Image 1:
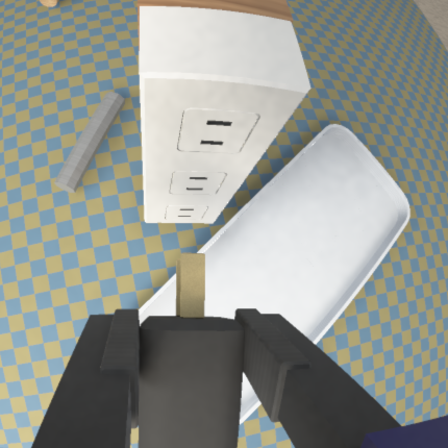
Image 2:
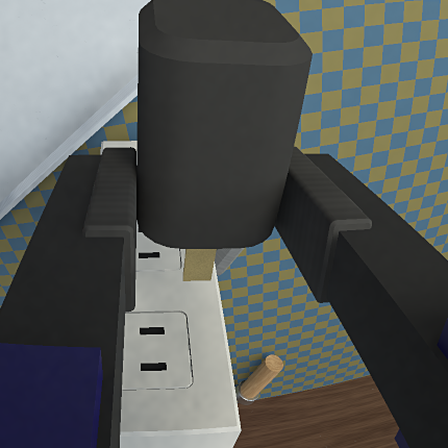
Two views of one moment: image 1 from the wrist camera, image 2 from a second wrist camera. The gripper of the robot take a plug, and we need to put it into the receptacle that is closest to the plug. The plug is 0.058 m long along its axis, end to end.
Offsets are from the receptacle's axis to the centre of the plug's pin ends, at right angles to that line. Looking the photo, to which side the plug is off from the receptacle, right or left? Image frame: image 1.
Left

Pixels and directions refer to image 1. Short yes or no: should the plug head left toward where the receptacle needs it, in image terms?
No
